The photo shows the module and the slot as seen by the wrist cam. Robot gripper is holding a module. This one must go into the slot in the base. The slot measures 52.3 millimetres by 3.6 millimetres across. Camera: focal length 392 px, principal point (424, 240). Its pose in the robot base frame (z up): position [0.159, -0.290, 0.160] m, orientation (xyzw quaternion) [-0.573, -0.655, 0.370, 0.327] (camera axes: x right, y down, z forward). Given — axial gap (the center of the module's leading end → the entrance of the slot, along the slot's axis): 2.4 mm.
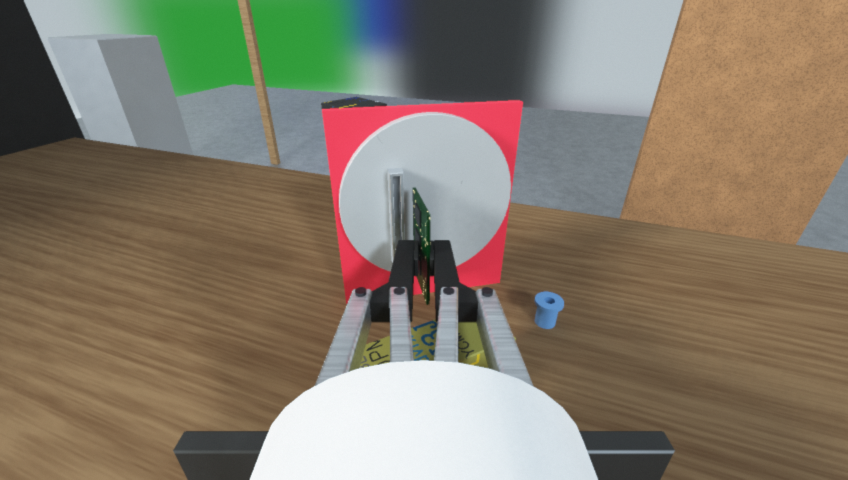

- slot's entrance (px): (398, 222)
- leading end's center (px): (414, 230)
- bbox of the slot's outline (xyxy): [393, 176, 402, 263]
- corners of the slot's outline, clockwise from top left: (393, 176), (400, 176), (402, 262), (396, 263)
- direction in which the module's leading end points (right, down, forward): [-0.22, -0.49, 0.84]
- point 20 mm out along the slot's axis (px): (404, 241)
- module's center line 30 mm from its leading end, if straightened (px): (427, 261)
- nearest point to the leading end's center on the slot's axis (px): (398, 224)
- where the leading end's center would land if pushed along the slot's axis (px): (413, 228)
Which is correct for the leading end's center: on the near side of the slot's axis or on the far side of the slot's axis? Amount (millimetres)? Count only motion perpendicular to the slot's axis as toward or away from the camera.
far side, 7.1 mm
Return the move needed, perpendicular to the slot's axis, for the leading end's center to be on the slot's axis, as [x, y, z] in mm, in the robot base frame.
[2.9, -7.9, 4.8]
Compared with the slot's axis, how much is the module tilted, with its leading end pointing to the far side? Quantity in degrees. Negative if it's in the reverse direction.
1
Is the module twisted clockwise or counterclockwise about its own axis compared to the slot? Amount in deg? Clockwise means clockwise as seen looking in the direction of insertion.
0°
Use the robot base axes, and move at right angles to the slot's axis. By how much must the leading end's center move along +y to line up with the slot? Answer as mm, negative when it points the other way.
-7.9
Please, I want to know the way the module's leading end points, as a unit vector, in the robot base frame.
[-0.94, -0.35, -0.02]
